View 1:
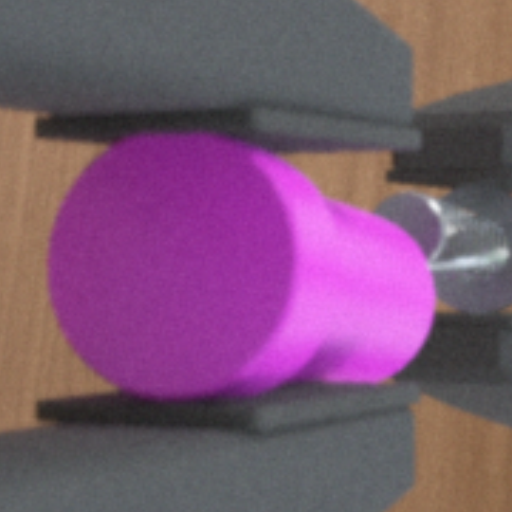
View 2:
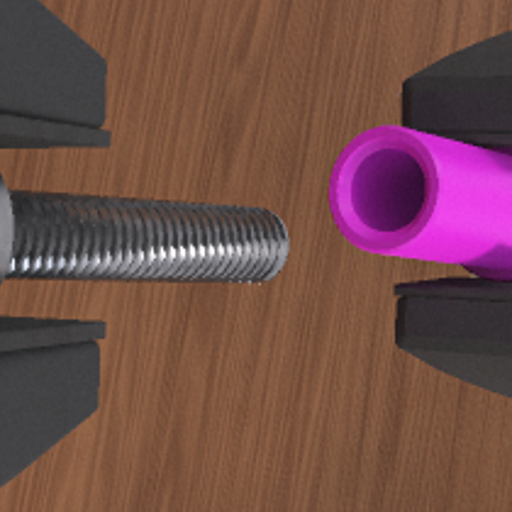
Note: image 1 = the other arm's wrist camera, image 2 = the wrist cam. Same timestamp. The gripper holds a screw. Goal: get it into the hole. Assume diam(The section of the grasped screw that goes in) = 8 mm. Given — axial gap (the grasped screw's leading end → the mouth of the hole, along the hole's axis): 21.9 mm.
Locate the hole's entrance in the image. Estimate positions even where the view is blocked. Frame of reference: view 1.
[351, 299]
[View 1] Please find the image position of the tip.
[405, 231]
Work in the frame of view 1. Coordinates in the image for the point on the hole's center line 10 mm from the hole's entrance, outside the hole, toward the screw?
[383, 306]
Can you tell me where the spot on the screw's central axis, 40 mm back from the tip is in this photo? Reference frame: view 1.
[473, 248]
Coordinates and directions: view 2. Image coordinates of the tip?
[259, 245]
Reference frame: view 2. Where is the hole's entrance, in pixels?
[382, 189]
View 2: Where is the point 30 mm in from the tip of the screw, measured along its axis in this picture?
[54, 236]
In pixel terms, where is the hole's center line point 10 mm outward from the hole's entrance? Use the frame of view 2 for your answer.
[336, 180]
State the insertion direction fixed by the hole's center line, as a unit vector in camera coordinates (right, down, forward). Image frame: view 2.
[0.65, 0.08, 0.76]
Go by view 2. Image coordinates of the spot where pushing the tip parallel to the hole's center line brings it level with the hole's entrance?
[367, 259]
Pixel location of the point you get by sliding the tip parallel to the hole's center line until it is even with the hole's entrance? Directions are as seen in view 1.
[338, 206]
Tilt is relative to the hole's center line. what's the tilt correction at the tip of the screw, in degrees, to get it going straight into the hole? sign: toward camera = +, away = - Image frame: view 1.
-4.3°
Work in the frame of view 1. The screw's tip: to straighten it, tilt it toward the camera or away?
Away, by 4.3°.
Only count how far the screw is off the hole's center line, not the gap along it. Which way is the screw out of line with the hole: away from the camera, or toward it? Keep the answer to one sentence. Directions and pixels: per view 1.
It is out of line away from the camera.
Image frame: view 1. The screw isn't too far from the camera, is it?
Yes, it is.
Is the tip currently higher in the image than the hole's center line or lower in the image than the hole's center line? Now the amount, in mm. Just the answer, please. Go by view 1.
higher, 7.3 mm
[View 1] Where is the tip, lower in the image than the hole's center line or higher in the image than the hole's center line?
higher
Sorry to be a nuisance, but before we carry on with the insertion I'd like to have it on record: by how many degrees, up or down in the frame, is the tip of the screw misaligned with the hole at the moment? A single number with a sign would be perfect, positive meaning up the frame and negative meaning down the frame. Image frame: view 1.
-1.6°
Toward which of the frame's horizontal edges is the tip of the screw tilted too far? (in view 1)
Toward the bottom edge
